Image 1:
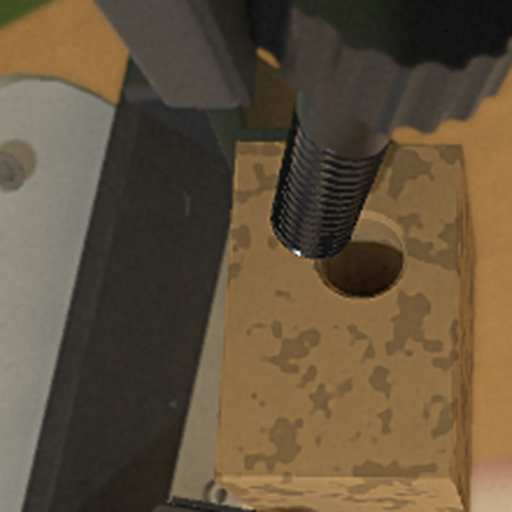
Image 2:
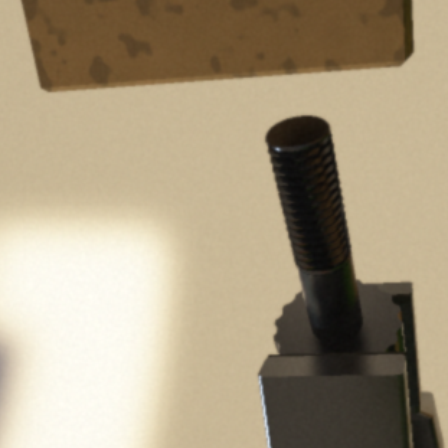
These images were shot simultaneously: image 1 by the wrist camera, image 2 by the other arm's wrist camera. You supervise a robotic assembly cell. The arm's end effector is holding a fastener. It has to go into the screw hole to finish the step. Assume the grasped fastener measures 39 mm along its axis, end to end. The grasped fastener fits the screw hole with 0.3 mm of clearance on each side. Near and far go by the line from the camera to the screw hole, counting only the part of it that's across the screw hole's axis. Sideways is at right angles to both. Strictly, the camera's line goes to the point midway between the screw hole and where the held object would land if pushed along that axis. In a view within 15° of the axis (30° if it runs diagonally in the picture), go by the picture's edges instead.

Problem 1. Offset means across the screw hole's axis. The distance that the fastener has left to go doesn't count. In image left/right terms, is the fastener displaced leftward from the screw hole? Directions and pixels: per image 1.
Yes

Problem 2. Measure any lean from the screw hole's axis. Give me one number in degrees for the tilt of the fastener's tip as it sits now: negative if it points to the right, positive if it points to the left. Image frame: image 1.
+19°

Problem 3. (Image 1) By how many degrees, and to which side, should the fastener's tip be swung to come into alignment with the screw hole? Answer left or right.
19 degrees, right
